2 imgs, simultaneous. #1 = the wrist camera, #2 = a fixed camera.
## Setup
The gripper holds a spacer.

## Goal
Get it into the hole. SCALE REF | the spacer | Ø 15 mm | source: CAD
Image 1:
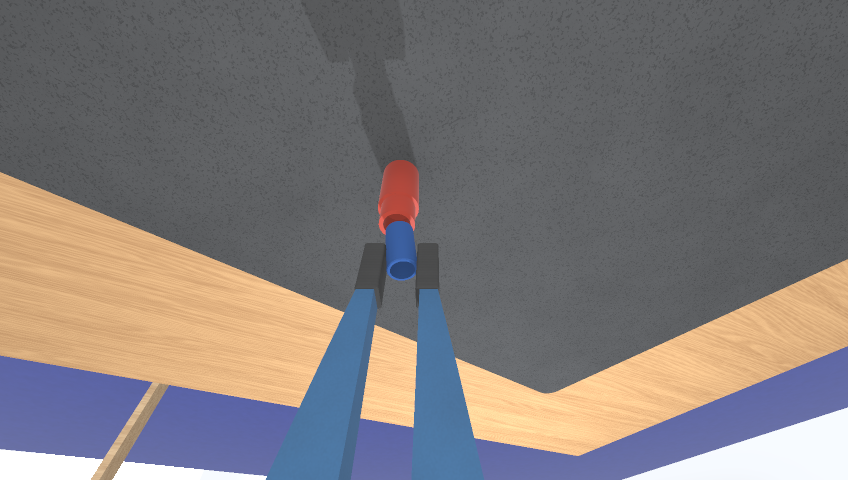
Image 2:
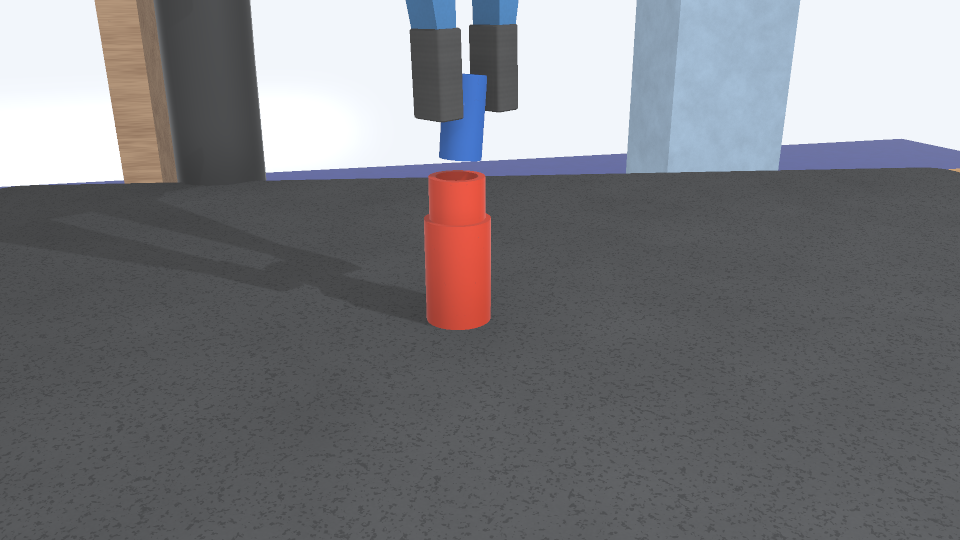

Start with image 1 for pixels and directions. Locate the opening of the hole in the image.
[396, 224]
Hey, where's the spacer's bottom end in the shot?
[399, 232]
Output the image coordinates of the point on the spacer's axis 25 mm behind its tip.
[402, 264]
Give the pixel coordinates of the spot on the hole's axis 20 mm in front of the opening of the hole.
[394, 249]
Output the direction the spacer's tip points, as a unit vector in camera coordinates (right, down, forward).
[-0.13, -0.63, 0.76]
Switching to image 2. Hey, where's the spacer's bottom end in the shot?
[460, 158]
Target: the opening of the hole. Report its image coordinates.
[456, 176]
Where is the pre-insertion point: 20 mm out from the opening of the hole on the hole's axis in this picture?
[455, 118]
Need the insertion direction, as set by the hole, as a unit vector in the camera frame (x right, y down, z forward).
[0.00, 0.94, 0.33]
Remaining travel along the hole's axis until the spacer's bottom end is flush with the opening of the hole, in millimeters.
6 mm
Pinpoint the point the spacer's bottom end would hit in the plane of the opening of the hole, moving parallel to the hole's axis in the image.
[460, 175]
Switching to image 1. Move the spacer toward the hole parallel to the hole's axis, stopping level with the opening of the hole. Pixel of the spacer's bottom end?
[399, 225]
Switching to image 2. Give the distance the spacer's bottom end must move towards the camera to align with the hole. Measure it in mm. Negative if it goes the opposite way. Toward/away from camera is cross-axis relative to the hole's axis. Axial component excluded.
+1
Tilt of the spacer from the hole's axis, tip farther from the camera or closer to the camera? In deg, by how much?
closer, 4°
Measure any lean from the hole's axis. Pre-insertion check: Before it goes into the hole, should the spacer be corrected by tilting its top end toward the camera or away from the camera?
Its top end should be tilted 4° toward the camera.
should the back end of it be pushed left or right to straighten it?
left
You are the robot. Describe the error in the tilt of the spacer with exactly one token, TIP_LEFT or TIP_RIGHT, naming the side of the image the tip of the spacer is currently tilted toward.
TIP_LEFT
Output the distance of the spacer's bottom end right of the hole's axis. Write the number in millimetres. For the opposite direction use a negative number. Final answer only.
+1
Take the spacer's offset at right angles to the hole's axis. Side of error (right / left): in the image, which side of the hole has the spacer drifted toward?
Right
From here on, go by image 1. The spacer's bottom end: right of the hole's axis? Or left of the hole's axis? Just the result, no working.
right
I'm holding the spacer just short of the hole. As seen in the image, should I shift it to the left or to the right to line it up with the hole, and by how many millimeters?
To the left, 2 mm
